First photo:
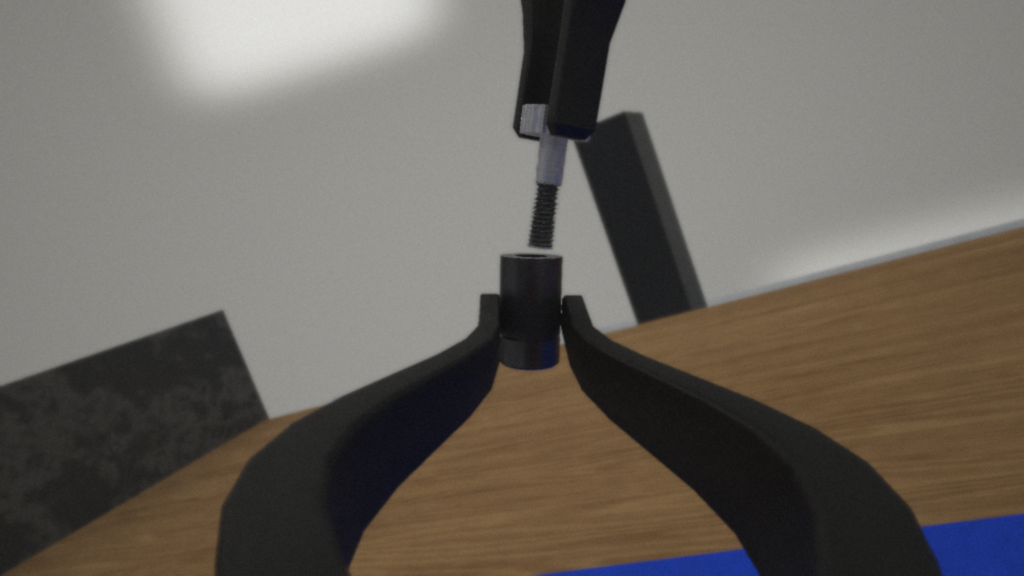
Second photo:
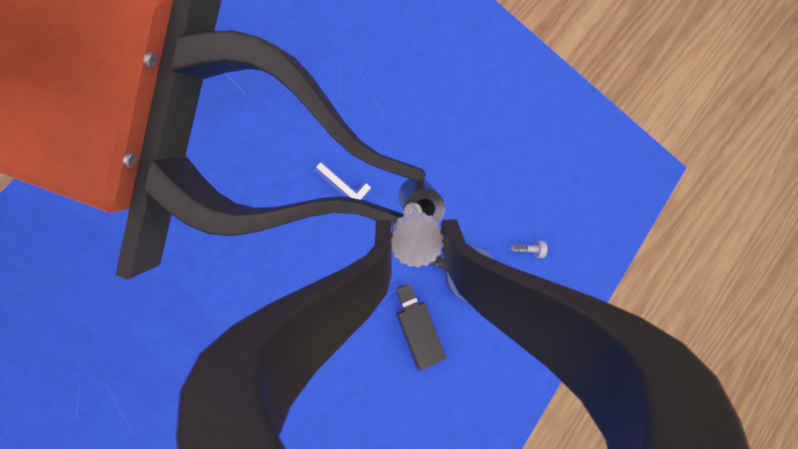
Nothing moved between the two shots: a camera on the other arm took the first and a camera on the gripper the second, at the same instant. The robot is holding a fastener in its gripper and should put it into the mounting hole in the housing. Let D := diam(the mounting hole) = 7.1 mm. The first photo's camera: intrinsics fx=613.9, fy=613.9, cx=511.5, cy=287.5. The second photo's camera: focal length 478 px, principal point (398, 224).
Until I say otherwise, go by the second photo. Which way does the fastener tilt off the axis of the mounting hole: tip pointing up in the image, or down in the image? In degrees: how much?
Up, 5°
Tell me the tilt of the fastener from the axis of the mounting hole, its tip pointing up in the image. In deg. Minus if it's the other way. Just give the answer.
5
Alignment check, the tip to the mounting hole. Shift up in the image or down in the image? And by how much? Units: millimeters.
0 mm
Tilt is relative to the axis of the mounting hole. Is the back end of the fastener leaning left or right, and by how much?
Left, 4°
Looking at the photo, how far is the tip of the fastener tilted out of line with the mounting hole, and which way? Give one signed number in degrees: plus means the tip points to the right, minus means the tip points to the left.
4°
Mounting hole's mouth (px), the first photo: (531, 255)
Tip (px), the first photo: (539, 247)
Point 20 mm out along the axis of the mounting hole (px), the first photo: (533, 162)
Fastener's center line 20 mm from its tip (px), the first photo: (552, 151)
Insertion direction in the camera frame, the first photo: [-0.02, 0.99, 0.14]
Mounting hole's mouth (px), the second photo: (424, 209)
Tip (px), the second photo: (412, 211)
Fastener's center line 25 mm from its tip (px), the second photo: (416, 238)
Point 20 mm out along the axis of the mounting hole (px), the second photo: (434, 224)
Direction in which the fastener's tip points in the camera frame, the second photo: [-0.01, -0.33, 0.94]
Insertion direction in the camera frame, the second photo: [-0.09, -0.25, 0.96]
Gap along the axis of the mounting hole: 2 mm
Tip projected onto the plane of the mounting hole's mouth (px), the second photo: (412, 209)
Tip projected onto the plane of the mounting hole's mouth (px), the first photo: (539, 257)
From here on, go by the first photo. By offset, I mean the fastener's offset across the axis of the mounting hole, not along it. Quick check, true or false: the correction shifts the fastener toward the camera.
False
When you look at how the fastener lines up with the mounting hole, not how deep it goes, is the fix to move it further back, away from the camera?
Yes
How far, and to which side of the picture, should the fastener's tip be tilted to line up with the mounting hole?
6° to the right
